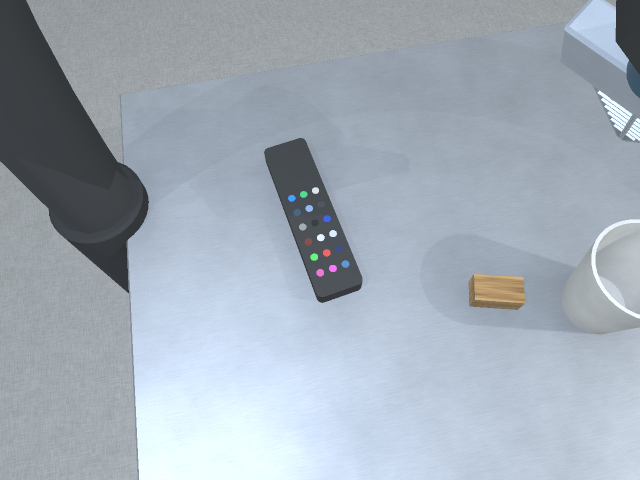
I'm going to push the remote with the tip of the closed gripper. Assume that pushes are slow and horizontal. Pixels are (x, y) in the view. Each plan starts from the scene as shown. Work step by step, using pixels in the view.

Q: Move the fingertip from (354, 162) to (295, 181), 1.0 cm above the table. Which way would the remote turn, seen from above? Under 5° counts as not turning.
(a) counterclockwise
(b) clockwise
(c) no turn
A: Center of mass: (311, 216)
Looking along the push, its line passes 4.0 cm right of the center of mass.
Pushing on the right turns it counterclockwise.
Answer: a

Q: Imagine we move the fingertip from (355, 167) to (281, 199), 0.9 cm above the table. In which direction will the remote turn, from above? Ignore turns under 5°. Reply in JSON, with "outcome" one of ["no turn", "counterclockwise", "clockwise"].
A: Center of mass: (311, 216)
Looking along the push, its line passes 2.9 cm right of the center of mass.
Pushing on the right turns it counterclockwise.
Answer: {"outcome": "counterclockwise"}
